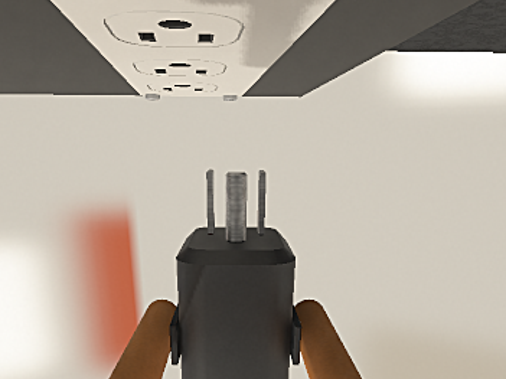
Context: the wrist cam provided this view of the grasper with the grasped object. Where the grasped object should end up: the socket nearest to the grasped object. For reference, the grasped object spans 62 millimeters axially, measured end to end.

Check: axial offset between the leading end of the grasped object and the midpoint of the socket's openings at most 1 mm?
No
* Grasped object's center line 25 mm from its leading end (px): (235, 275)
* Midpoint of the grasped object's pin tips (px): (236, 171)
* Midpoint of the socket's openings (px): (175, 32)

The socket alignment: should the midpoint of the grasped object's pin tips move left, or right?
Left

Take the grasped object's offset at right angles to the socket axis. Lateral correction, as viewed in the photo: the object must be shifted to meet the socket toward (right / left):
Left
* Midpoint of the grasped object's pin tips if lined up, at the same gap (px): (181, 171)
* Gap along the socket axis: 27 mm
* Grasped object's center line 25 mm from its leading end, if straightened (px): (236, 275)
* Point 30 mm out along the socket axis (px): (182, 183)
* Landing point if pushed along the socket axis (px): (236, 32)
